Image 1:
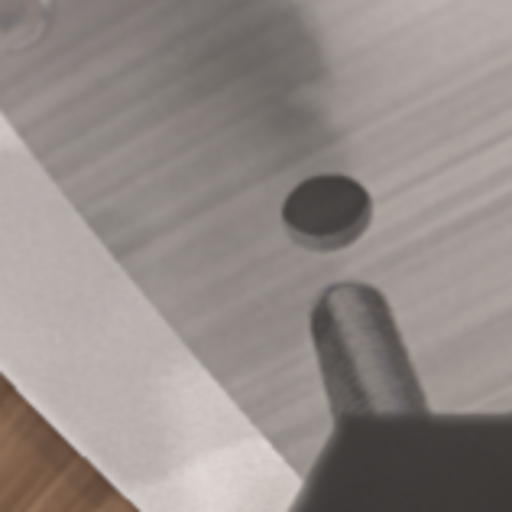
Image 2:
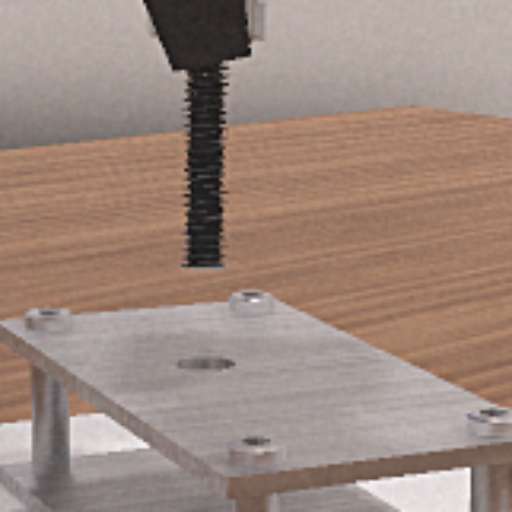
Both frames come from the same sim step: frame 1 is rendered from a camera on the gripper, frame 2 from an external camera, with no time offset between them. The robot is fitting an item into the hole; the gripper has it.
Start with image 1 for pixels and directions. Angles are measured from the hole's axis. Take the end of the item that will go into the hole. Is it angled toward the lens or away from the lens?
Away from the lens

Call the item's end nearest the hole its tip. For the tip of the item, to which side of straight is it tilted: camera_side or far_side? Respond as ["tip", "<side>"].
["tip", "far_side"]
